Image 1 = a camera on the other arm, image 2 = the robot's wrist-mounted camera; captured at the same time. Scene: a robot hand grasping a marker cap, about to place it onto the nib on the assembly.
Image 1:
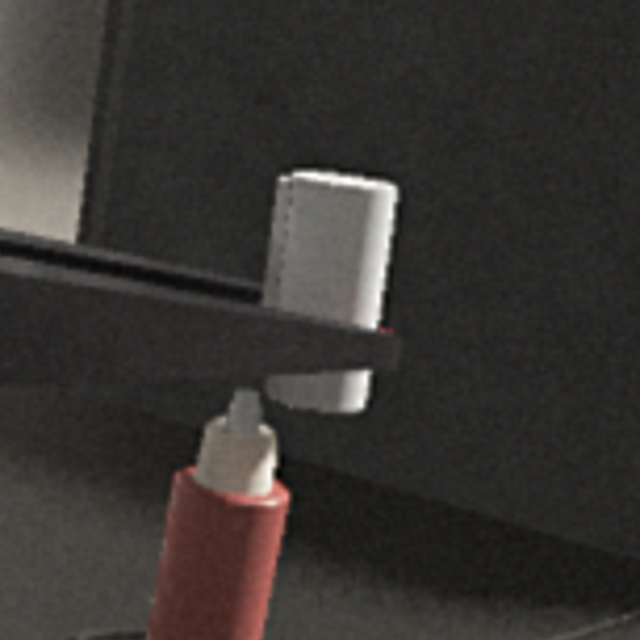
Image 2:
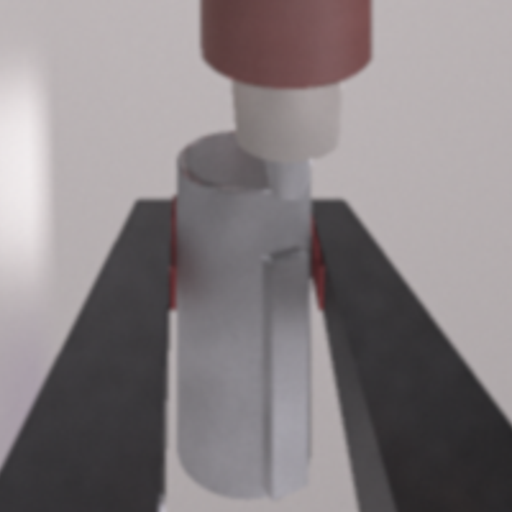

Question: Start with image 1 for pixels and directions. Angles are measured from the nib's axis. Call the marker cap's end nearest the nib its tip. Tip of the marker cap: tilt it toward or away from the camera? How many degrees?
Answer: Toward, 2°

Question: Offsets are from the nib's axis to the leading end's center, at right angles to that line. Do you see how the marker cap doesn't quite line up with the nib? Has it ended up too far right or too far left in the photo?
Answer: It's ended up too far right.

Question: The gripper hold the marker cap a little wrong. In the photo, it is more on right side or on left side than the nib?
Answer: Right side

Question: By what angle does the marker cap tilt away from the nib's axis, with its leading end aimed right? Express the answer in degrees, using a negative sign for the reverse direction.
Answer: +1

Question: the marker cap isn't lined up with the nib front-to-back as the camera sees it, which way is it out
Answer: forward, toward the camera

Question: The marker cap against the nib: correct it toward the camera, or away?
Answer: away
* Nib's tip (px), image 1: (248, 392)
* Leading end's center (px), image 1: (313, 398)
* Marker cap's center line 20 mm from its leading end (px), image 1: (329, 290)
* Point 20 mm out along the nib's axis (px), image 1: (266, 285)
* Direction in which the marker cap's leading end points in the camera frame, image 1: [-0.10, 0.98, 0.19]
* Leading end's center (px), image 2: (243, 159)
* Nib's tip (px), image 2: (288, 190)
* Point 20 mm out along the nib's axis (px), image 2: (291, 344)
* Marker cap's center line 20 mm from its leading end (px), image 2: (243, 303)
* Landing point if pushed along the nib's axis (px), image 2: (243, 149)
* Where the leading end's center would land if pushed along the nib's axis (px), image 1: (312, 405)

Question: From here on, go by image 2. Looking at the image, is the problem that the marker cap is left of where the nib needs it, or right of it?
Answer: It's left of it.
